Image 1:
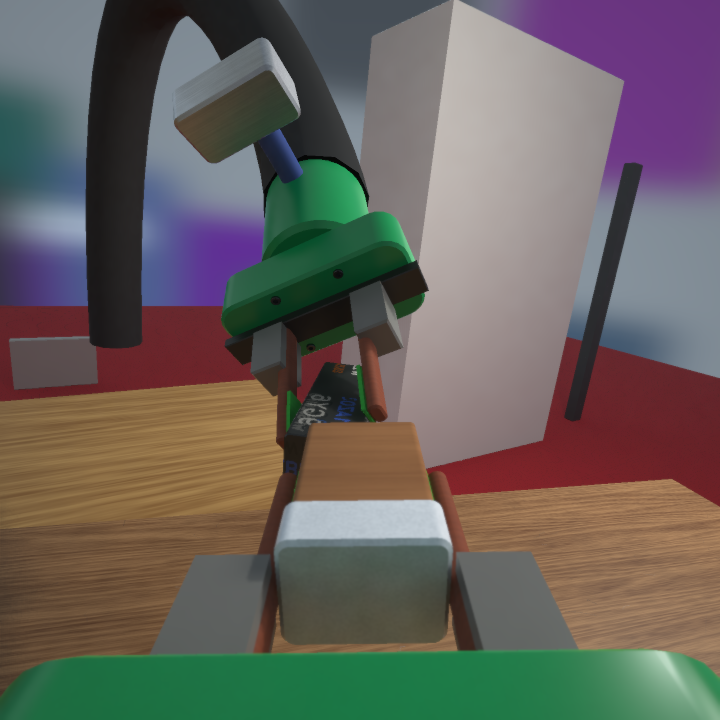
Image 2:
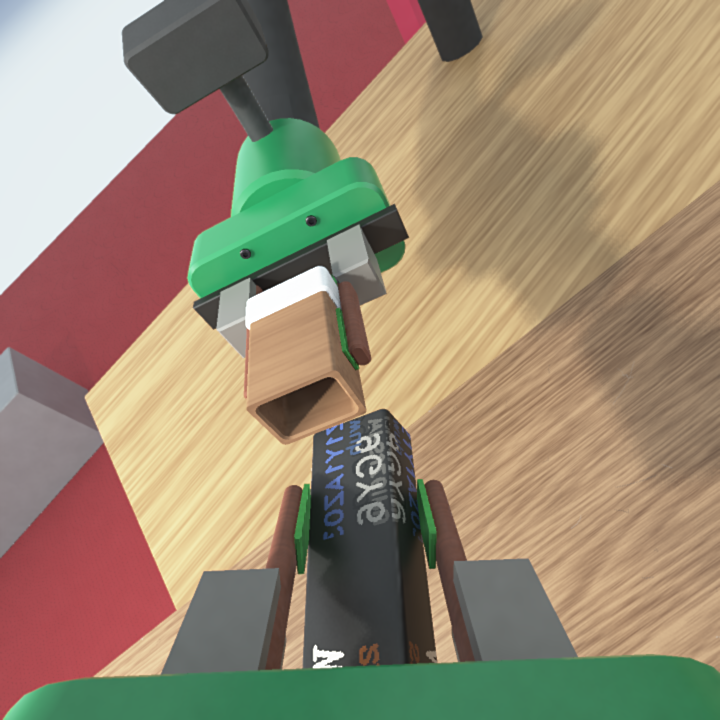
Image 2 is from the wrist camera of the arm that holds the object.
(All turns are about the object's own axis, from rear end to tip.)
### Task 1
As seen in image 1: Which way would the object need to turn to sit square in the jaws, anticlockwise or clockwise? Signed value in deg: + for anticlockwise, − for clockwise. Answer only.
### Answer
29
